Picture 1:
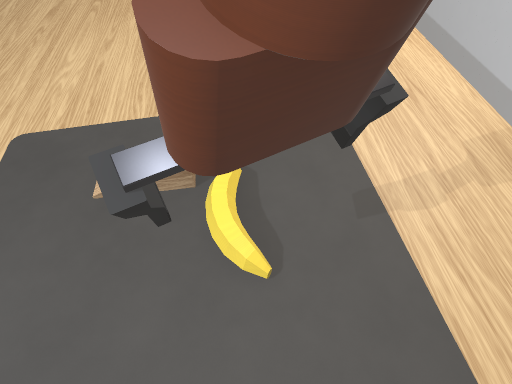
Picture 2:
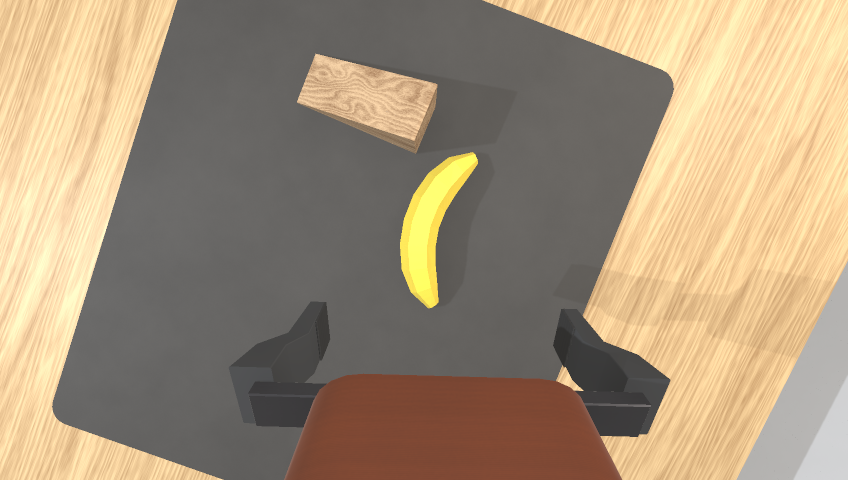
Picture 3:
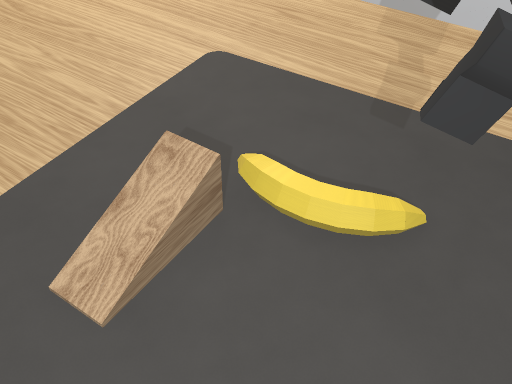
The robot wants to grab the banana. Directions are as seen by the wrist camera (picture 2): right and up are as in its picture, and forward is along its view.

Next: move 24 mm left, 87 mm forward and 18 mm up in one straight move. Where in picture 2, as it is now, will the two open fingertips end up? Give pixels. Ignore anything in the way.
(328, 267) and (477, 271)

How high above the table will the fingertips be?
18 mm

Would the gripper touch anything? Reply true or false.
false

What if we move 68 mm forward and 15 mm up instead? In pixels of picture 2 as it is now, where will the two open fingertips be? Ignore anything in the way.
(356, 274) and (517, 278)

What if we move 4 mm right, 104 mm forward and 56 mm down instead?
(371, 360) and (510, 364)
